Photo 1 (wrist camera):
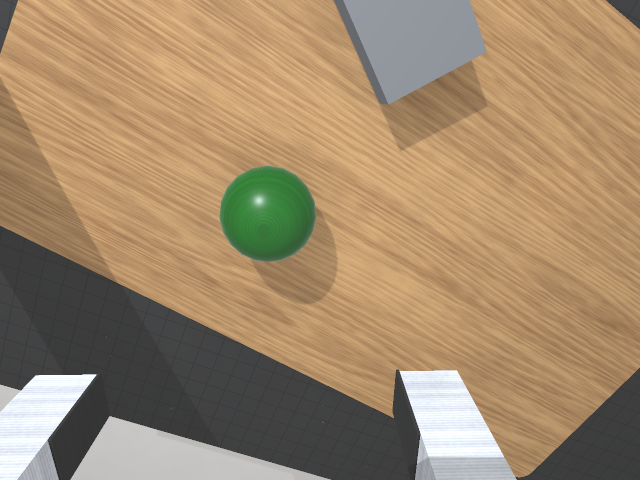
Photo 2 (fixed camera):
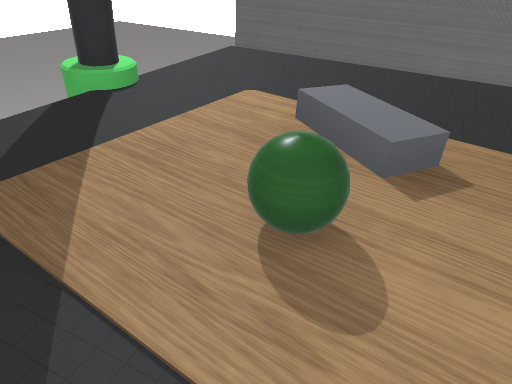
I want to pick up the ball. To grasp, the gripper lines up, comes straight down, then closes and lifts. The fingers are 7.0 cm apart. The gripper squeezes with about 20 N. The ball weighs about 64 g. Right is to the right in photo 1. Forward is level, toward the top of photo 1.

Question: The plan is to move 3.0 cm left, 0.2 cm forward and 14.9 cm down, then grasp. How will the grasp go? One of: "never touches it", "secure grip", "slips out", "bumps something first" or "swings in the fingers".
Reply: bumps something first
